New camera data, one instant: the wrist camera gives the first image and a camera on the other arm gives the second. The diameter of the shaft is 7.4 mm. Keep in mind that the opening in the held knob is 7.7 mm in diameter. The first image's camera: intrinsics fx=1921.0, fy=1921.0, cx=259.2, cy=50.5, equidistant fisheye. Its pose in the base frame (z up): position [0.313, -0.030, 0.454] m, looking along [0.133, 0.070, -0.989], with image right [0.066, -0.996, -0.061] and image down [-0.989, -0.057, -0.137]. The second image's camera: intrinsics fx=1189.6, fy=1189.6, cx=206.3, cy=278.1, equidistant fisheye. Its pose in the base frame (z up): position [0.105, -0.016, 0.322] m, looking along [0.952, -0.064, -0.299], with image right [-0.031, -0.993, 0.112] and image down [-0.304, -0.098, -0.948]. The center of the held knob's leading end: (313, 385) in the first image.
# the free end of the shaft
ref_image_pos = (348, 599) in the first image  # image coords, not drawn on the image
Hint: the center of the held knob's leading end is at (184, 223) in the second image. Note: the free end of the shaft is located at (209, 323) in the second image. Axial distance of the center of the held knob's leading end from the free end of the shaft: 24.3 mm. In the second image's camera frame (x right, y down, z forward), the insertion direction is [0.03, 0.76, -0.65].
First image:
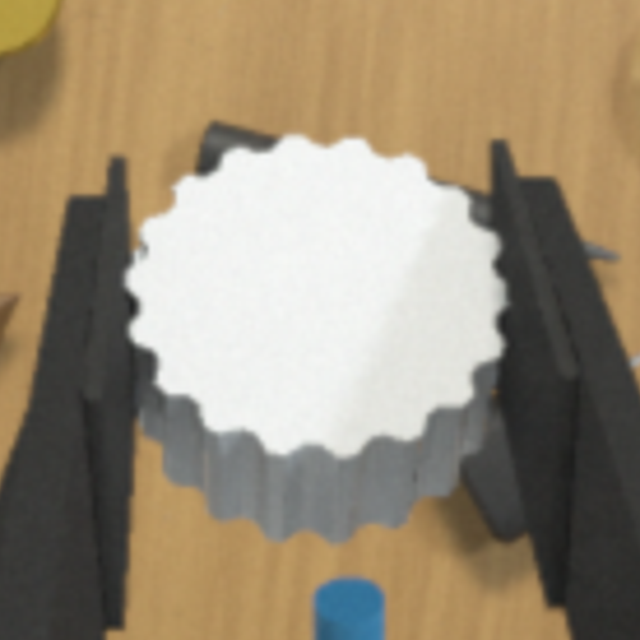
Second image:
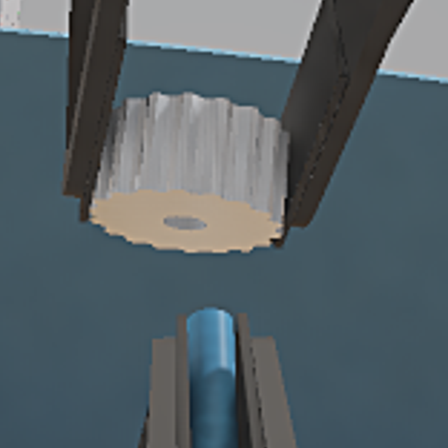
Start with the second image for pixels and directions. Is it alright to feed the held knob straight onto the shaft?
Not yet. Swing the held knob's tail end 7° left and 25° away from the camera, pivoting on its leading end. Shift the held knob 3.6 mm right and 2.6 mm towards the camera. Then guide it straight on.
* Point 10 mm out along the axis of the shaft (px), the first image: (347, 522)
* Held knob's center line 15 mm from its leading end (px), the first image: (318, 299)
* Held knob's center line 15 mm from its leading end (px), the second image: (193, 143)
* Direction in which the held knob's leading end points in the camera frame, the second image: [-0.10, 0.96, -0.27]
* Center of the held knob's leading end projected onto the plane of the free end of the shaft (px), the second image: (187, 333)
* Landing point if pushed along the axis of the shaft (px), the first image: (318, 580)
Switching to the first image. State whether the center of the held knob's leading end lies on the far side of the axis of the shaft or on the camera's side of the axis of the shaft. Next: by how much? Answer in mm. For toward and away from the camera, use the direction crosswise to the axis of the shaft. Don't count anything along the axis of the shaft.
Far side, 3.2 mm
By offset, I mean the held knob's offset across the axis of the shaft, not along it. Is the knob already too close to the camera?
No
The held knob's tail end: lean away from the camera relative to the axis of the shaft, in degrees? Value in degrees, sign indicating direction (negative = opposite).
-26
